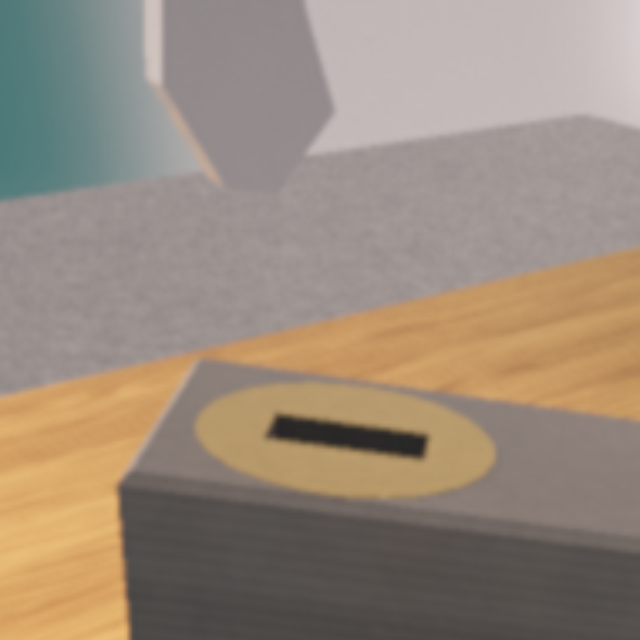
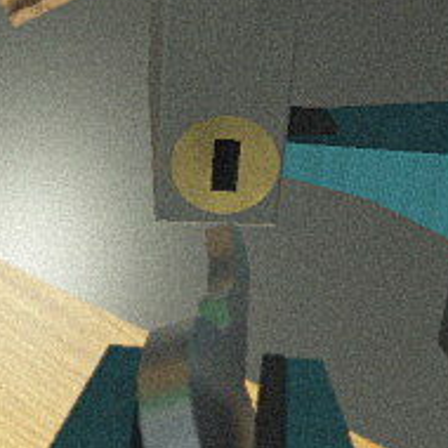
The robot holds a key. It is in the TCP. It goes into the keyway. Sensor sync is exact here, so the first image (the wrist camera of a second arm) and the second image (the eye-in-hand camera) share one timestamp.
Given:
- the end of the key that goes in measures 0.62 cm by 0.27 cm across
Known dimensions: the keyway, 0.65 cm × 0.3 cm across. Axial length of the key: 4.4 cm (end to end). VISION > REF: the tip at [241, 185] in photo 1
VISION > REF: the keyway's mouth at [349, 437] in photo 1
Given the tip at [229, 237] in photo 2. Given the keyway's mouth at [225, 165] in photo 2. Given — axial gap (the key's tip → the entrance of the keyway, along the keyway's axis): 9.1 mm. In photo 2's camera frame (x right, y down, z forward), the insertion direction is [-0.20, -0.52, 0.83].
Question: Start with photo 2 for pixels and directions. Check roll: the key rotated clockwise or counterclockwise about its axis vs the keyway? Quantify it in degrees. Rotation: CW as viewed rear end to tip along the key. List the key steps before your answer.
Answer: Across its tip, its midline runs from [216, 240] to [241, 233]
Matched to the keyway, that would run from [216, 236] to [241, 238]
So it's rolled about 24° counterclockwise
Answer: Counterclockwise, 24°
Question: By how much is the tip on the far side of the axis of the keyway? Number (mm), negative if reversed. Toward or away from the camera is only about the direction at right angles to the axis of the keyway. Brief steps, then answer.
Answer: Photo 2: tip at [229, 237], keyway at [225, 165]
Photo 1: tip at [241, 185], keyway at [349, 437]
Let g be the gap along the axis, d the offset away from photo 2's camera, and s the offset to the right in photo 2
s ≈ -1.1 mm
In photo 2 it looks 7.6 mm out along the axis: 0.44 g + 0.9 d + 0.01 s = 7.6
In photo 1 it looks 8.7 mm out along the axis: 0.93 g - 0.05 d - 0.36 s = 8.7
Solving: g = 9.1 mm, d = 4.0 mm
Answer: 4.0
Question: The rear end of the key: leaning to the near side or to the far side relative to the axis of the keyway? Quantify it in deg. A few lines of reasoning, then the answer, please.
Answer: Tip at [229, 237]
30 mm back along its center line: [214, 409]
If it were straight, that would be at [260, 413]
The difference has a component of 11.7 px to the near side
At about 9.37 px/mm, that's 11.7 / 9.37 = 1.2 mm
Its rear end leans asin(1.2 / 30) = 2° that way, so its tip points to the far side
Answer: Near side, 2°
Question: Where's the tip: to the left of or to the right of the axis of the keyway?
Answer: Left
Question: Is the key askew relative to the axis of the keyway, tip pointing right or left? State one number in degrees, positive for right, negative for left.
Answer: 7
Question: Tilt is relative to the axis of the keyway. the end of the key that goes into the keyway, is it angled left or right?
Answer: right
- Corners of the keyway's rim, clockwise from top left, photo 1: [275, 413], [430, 435], [424, 461], [263, 440]
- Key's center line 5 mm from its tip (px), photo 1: [243, 32]
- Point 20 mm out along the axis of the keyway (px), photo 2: [242, 254]
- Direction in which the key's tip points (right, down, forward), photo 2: [-0.08, -0.51, 0.86]
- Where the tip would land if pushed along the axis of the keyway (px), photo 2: [222, 198]
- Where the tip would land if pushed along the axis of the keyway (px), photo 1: [246, 422]
